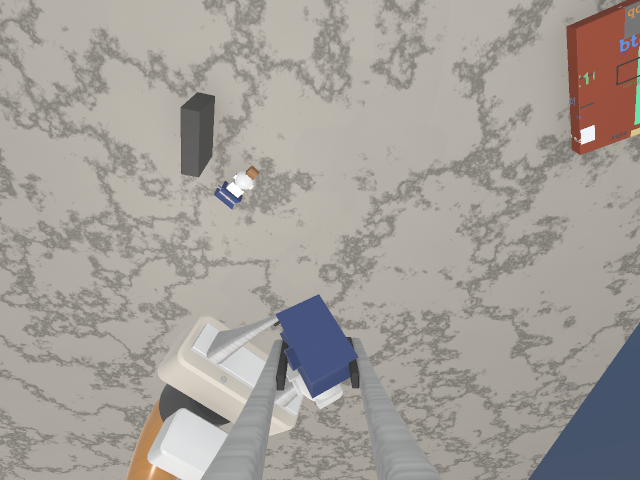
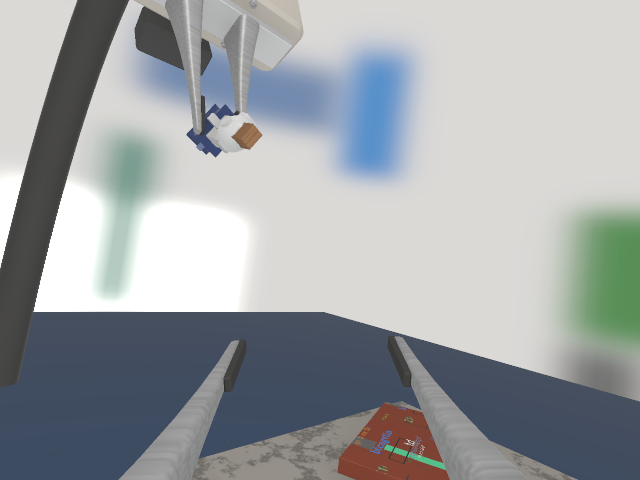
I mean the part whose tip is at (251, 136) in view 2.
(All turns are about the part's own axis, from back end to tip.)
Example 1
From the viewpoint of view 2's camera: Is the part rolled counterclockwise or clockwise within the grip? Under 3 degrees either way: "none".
clockwise

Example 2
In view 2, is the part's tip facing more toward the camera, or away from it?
toward

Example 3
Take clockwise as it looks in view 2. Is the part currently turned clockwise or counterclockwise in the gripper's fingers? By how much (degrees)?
clockwise, 27 degrees

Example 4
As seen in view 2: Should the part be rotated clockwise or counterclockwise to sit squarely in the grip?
counterclockwise
